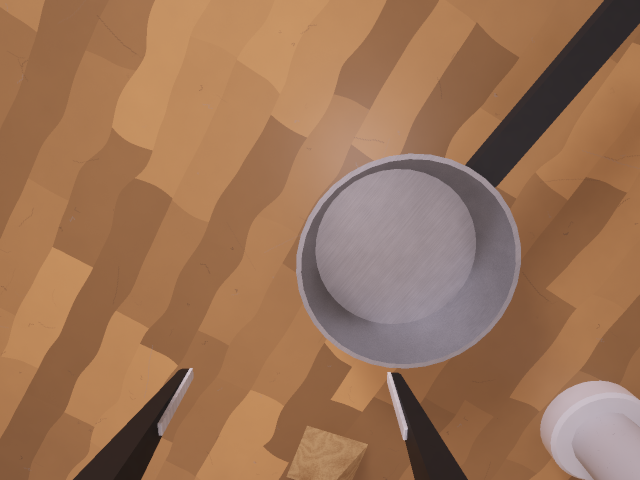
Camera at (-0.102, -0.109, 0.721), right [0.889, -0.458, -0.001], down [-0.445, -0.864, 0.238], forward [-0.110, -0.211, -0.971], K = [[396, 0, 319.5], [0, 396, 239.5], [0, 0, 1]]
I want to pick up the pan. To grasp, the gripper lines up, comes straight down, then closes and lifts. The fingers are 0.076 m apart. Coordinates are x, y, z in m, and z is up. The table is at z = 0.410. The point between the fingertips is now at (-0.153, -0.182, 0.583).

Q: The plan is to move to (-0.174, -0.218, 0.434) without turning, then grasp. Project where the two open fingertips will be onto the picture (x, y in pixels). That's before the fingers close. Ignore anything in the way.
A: (253, 312) and (351, 314)

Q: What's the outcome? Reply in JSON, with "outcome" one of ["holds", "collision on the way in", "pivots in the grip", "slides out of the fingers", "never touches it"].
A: {"outcome": "pivots in the grip"}

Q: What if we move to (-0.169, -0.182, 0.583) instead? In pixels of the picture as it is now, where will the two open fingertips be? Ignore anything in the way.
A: (160, 388) and (352, 392)

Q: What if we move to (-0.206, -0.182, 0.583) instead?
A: (83, 425) and (269, 428)

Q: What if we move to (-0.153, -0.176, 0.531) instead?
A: (218, 306) and (365, 309)

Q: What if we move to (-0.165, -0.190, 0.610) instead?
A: (149, 451) and (378, 455)

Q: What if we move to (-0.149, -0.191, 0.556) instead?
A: (229, 350) and (394, 353)

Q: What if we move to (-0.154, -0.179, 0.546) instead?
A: (211, 324) and (369, 327)

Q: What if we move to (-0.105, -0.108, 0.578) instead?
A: (204, 139) and (420, 144)
